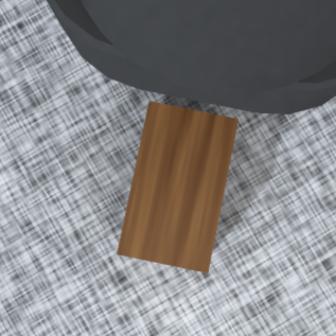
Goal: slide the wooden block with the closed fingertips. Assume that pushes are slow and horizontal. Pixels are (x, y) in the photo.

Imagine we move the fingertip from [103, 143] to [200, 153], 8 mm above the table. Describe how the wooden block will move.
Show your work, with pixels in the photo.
In the photo, it goes mostly right.
The center of mass is at [177, 188].
The push's line passes above the center of mass.
Pushing right, above the center of mass, turns it clockwise.
Answer: It slides, and turns clockwise by about 50° (seen from above).
